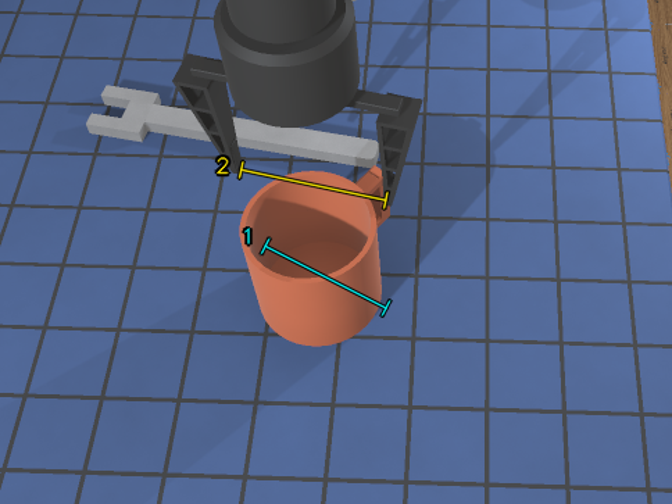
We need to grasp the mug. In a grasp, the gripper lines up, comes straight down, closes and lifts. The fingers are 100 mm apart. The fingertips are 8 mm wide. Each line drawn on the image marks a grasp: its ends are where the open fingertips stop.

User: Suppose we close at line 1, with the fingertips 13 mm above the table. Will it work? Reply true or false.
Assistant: true
